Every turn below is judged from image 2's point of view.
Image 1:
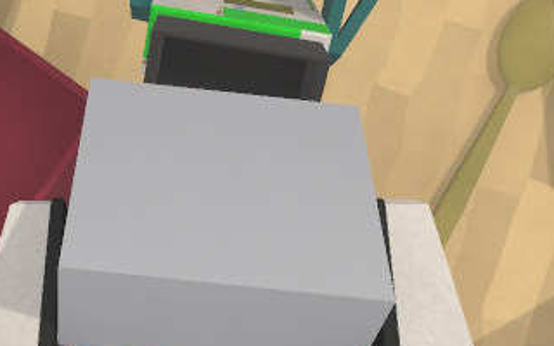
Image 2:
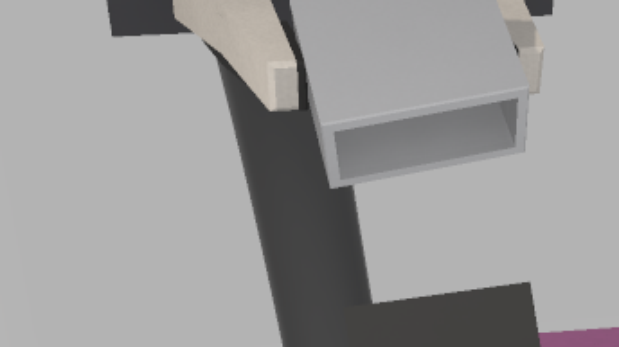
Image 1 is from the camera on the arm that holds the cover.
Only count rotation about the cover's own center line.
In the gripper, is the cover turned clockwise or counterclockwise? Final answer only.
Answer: Counterclockwise
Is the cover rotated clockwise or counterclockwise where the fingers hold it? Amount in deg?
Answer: Counterclockwise, 9°
